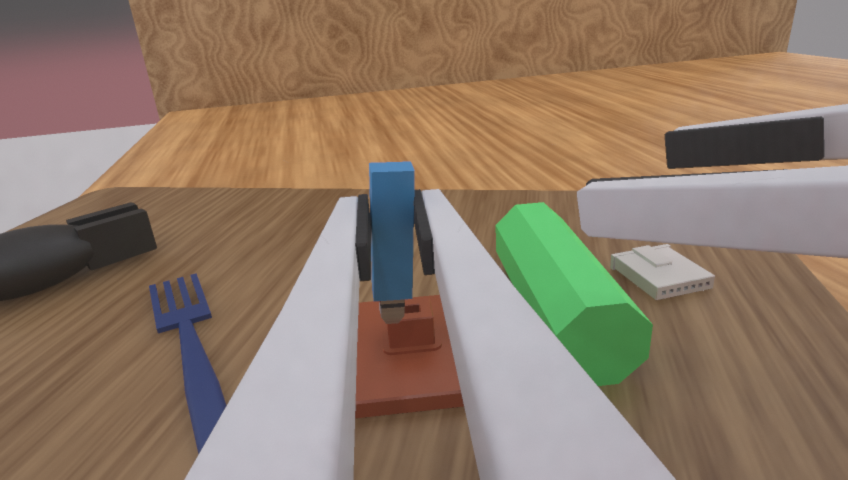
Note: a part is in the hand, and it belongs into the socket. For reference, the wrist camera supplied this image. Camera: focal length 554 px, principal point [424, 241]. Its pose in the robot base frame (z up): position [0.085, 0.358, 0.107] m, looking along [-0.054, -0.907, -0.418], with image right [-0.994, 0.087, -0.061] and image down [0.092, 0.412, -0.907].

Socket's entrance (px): [409, 308]
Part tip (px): [392, 321]
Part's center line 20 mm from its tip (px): [391, 256]
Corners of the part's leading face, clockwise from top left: [385, 319], [397, 318], [398, 323], [386, 324]
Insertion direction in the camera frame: [0.06, 0.91, 0.42]
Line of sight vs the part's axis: 54°
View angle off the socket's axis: 59°
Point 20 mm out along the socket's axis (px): [404, 250]
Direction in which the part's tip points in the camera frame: [-0.02, 0.89, 0.46]
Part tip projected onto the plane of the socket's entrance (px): [394, 347]
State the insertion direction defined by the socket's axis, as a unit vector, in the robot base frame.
[0.00, 0.00, -1.00]
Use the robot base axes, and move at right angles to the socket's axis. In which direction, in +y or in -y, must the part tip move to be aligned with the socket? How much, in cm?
-y, 1.97 cm
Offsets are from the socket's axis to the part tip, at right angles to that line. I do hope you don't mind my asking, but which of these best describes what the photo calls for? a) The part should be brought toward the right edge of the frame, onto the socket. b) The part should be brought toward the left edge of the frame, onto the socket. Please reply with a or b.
a
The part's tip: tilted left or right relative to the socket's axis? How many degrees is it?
Left, 5°
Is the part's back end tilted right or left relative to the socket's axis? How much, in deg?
Right, 5°
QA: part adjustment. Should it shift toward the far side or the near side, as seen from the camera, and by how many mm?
Far side, 19.7 mm
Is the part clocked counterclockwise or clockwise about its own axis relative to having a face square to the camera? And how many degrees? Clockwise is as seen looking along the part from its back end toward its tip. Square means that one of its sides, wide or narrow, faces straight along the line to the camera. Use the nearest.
Counterclockwise, 6°
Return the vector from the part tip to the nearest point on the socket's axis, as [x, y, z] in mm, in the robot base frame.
[-5.2, -19.7, 0.0]
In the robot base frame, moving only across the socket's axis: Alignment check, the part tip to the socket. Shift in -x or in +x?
-x
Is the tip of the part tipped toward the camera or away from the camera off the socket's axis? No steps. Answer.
Away
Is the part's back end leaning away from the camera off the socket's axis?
No
